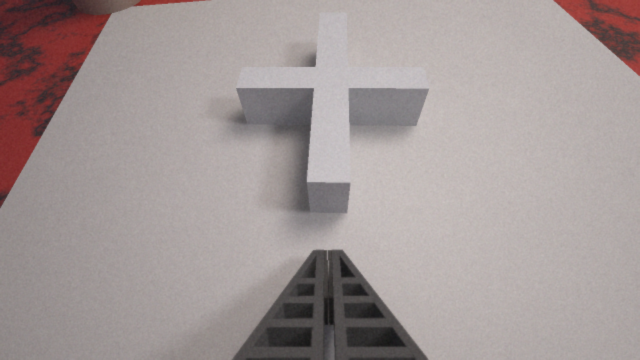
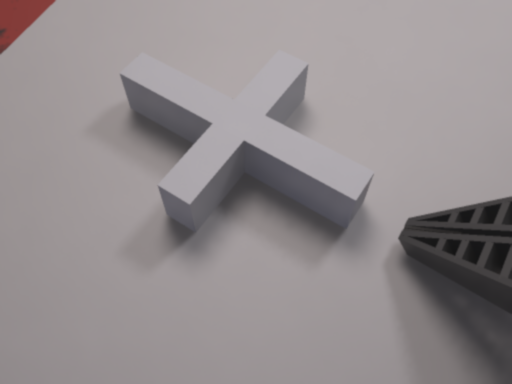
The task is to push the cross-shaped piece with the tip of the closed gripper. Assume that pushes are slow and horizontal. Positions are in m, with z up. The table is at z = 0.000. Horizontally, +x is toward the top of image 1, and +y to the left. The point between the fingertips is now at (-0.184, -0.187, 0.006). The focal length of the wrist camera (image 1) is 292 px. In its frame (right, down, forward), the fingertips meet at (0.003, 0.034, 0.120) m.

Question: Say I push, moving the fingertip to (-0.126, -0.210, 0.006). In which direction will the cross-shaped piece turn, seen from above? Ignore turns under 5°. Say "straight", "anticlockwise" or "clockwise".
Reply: anticlockwise

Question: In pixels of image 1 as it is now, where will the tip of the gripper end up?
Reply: (369, 151)

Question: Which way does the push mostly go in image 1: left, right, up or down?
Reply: up

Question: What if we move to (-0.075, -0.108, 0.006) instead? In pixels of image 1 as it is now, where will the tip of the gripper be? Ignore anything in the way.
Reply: (198, 90)

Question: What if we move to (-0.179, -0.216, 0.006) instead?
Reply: (396, 248)

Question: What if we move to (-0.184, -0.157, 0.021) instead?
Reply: (247, 249)
